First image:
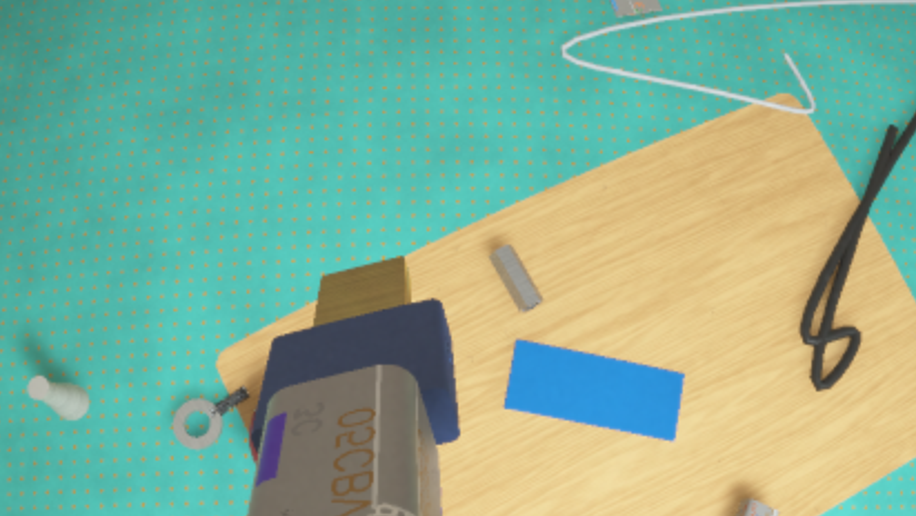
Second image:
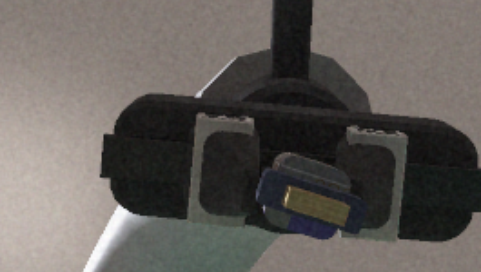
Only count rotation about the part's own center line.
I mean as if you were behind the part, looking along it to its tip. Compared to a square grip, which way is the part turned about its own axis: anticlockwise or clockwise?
anticlockwise
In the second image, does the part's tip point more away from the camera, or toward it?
toward
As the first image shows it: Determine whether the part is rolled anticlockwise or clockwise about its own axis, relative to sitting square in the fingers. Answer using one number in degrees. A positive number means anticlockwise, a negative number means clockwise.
12.6
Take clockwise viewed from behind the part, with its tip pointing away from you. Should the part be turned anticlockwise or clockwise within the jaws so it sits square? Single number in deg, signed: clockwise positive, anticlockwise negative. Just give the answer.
12.6
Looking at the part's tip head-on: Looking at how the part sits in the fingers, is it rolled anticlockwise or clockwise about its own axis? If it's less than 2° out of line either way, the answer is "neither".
clockwise
